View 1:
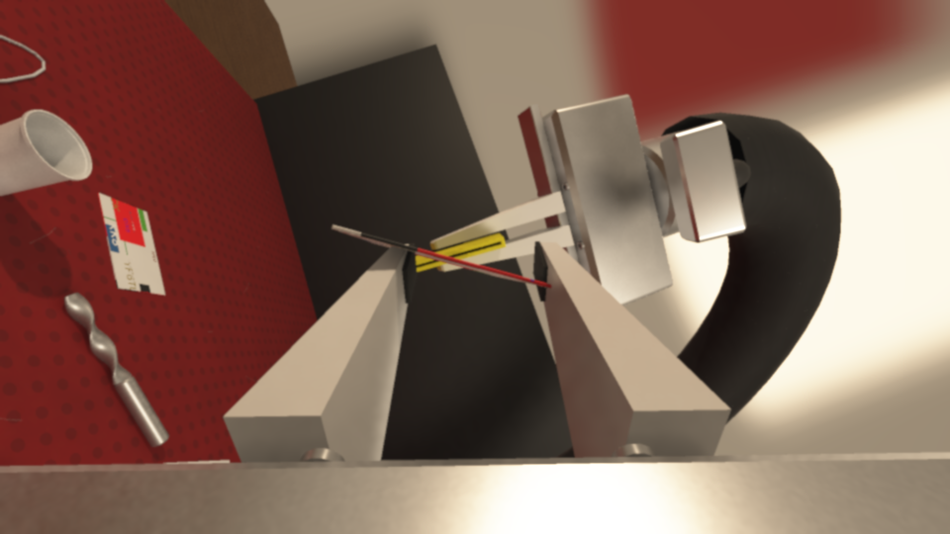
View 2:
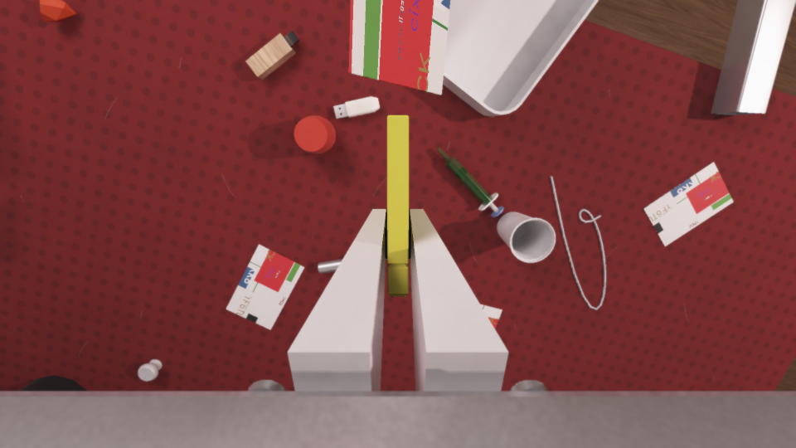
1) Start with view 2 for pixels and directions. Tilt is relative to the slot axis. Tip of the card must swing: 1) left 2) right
2
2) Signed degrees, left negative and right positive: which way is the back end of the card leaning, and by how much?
+4°
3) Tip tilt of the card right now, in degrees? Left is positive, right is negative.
+4°
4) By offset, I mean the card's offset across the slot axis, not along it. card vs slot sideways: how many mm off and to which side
2.0 mm, right
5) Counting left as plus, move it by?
2.0 mm
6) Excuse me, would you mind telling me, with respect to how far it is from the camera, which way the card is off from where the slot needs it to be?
Too far from the camera
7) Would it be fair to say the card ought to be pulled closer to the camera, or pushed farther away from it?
pulled
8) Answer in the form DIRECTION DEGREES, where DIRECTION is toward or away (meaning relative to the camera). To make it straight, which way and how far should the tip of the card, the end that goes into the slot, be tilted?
toward 9
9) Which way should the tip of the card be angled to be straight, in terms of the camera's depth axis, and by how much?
Toward the camera, 9°
